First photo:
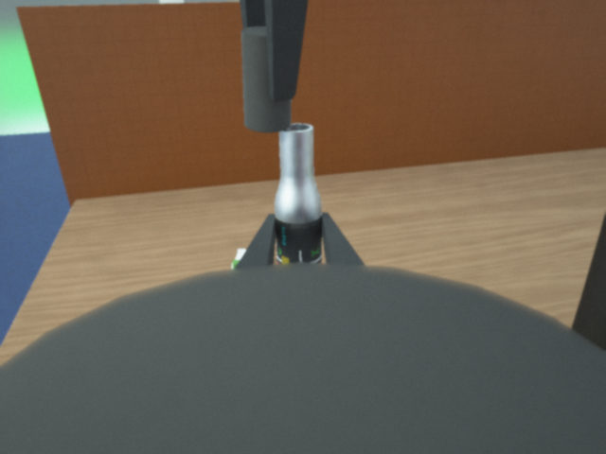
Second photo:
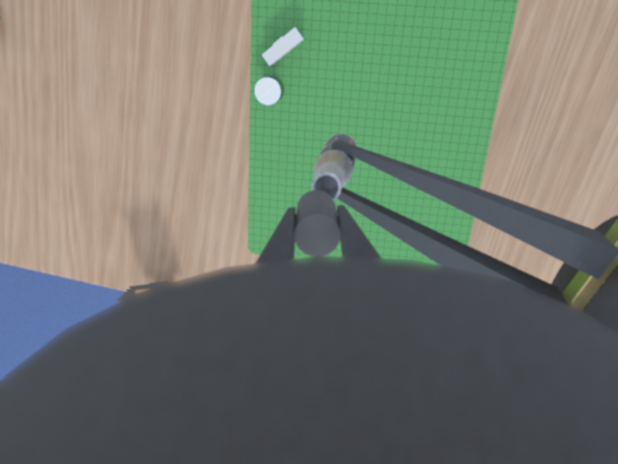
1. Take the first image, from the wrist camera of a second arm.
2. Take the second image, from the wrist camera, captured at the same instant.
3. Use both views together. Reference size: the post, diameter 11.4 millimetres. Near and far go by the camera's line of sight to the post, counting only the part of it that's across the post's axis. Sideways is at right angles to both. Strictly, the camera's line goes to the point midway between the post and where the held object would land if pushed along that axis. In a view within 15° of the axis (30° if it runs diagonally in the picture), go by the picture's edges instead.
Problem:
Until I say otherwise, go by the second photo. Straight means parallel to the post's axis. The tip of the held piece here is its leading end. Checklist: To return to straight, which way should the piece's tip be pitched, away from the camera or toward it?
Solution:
The tip should be pitched 3° toward the camera.

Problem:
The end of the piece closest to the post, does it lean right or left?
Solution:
It leans left.

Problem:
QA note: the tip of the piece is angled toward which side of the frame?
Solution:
Left

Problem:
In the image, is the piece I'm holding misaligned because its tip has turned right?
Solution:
No

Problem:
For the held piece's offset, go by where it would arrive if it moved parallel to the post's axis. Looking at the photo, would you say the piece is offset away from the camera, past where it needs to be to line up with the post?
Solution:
Yes

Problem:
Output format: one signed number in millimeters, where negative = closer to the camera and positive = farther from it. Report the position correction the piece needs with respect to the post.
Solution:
-9.3

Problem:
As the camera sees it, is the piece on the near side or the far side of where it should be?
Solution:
the far side

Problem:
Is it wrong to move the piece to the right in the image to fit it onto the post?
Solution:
No

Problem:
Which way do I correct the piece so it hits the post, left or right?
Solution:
right

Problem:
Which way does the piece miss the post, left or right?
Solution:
left
